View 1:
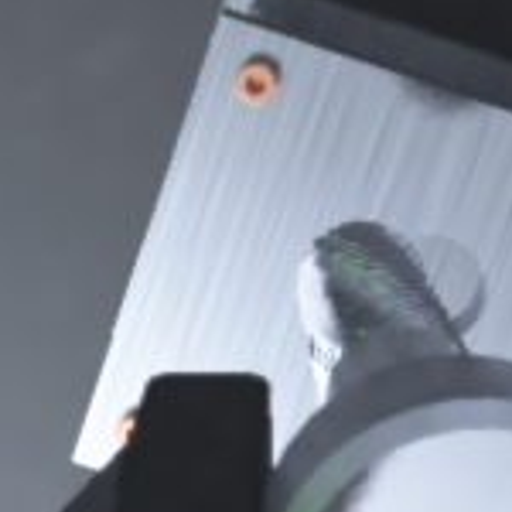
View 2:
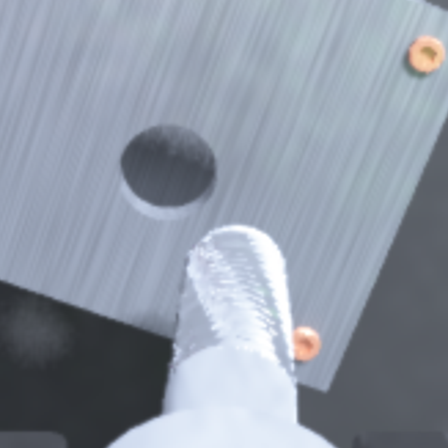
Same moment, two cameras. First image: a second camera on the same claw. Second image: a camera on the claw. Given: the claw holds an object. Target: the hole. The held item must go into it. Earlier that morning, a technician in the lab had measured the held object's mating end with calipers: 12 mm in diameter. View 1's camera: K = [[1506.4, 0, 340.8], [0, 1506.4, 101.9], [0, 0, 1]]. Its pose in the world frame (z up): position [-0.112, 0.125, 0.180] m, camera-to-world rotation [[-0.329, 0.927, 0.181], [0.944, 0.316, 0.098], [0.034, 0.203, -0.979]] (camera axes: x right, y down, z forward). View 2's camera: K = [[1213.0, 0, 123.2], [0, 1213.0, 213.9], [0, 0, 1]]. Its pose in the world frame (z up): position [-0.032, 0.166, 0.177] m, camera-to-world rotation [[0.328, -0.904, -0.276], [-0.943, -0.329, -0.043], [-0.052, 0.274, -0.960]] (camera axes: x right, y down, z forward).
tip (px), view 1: [359, 279]
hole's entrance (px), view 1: [427, 291]
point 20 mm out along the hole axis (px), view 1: [447, 361]
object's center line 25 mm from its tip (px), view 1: [391, 368]
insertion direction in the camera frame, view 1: [-0.03, -0.20, 0.98]
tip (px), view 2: [235, 272]
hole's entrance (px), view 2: [167, 172]
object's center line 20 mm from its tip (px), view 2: [232, 345]
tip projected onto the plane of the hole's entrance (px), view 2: [230, 228]
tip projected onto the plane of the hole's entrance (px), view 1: [352, 226]
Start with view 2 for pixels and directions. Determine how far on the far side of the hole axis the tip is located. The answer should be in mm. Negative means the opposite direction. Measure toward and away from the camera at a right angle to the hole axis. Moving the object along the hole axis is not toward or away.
8
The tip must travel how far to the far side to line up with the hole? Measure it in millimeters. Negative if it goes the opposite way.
-8
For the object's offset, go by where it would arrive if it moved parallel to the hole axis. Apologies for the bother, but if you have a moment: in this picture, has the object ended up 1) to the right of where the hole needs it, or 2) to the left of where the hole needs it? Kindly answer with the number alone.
1
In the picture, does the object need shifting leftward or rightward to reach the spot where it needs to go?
It needs shifting leftward.
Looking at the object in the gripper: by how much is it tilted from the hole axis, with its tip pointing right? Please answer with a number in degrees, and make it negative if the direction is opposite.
3.0
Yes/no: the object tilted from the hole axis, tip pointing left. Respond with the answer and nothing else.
no
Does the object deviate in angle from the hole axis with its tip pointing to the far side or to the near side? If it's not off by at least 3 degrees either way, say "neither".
neither
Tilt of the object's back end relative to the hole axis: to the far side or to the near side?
far side
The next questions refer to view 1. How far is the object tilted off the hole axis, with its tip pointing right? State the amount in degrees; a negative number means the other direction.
-3.3
